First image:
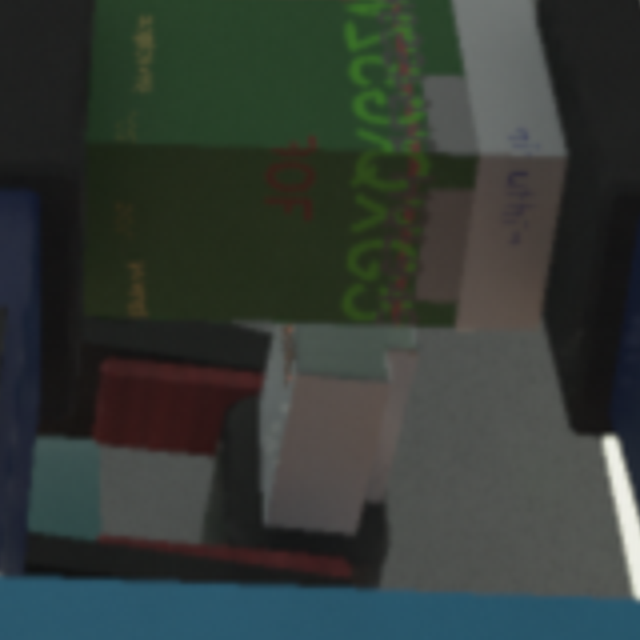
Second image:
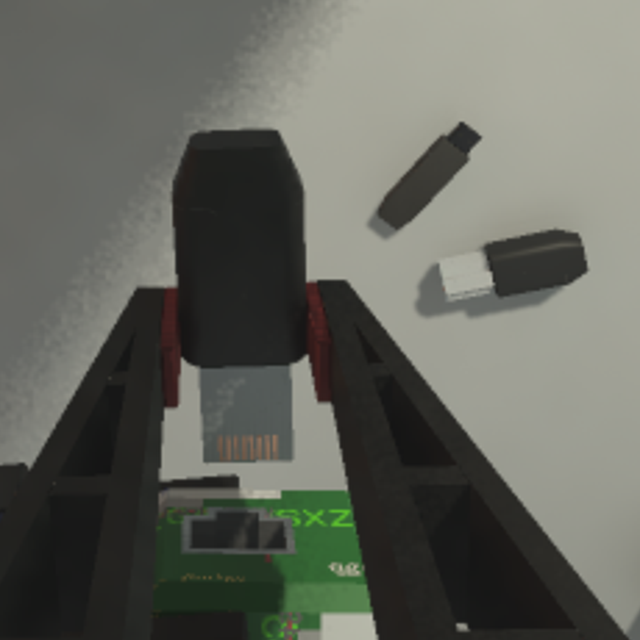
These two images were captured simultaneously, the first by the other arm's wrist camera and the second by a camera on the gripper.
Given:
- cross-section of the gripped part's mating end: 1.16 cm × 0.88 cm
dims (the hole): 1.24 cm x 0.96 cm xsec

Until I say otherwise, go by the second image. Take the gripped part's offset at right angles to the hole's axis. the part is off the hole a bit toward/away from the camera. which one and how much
away, 4.1 mm
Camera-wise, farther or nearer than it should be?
Farther
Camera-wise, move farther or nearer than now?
Nearer
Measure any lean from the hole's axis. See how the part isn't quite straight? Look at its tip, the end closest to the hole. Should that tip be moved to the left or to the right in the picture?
Left
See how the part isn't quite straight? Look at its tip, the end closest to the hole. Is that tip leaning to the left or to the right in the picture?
Right
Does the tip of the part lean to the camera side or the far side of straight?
It leans to the far side, by 5.6°.
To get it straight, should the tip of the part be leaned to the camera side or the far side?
Lean it 5.6° to the camera side.
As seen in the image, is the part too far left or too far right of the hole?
Too far right
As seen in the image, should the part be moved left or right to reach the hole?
Left
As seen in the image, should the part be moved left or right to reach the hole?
Left
